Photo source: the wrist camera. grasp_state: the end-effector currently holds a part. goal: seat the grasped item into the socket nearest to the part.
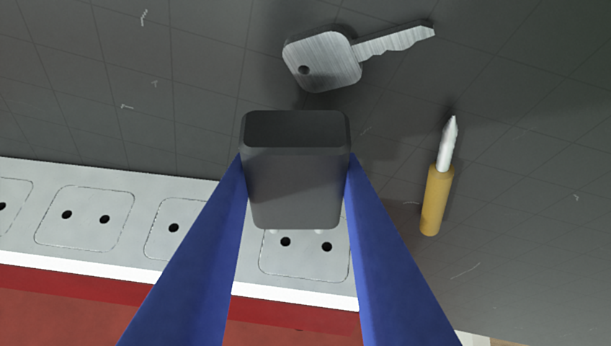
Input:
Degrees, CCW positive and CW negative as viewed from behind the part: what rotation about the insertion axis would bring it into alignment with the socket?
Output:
-8°

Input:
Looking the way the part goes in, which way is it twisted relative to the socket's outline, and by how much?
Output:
Counterclockwise, 8°

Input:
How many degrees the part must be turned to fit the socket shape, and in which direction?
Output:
8° clockwise

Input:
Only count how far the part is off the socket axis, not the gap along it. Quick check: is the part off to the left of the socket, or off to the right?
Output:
It's off to the left.

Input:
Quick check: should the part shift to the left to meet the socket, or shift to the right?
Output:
It should shift to the right.

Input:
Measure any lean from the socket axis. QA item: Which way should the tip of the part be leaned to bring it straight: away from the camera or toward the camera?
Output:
The tip should be leaned 3° away from the camera.

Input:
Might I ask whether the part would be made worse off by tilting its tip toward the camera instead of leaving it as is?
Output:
Yes
